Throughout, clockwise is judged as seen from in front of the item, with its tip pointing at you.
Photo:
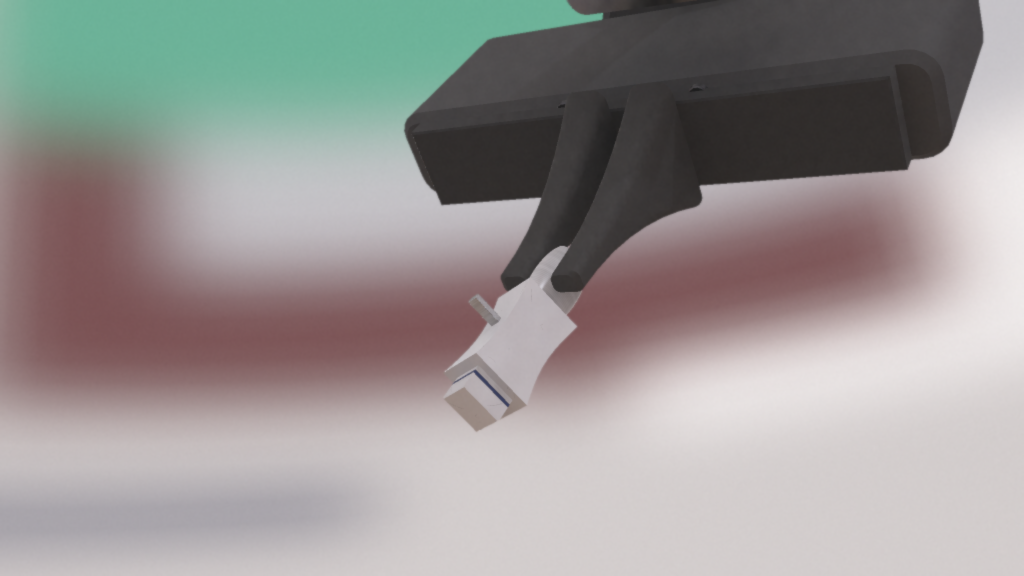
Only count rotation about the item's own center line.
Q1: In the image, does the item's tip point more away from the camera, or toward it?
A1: Toward

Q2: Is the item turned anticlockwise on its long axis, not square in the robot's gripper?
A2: Yes

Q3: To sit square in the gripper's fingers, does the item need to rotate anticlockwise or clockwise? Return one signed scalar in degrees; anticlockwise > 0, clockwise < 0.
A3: -27
